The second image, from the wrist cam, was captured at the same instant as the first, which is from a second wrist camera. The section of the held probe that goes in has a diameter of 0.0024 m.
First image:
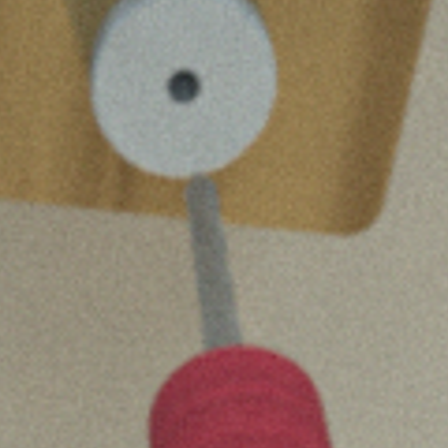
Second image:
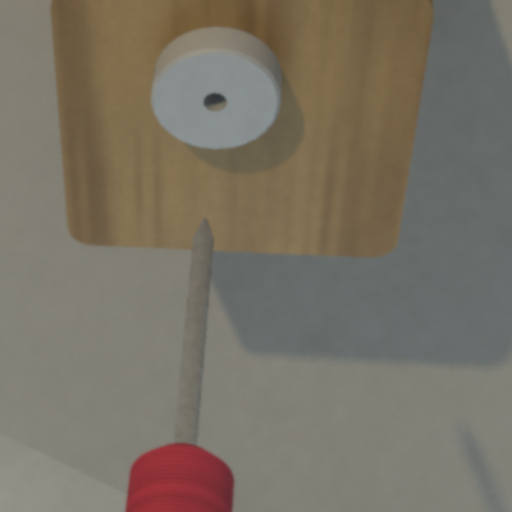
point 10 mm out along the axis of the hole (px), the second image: (210, 156)
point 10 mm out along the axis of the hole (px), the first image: (190, 127)
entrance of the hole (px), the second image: (215, 102)
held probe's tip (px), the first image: (198, 173)
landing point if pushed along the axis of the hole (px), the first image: (183, 85)
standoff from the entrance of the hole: 20 mm
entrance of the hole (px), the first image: (183, 86)
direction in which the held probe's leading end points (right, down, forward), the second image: [0.14, -0.74, 0.66]
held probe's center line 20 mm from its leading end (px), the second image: (193, 348)
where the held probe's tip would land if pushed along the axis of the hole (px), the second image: (215, 102)
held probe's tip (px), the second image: (205, 218)
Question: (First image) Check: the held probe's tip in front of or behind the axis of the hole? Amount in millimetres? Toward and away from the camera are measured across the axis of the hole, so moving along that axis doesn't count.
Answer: 0 mm
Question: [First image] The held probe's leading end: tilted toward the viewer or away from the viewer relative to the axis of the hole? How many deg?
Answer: toward, 1 deg
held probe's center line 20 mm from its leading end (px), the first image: (215, 291)
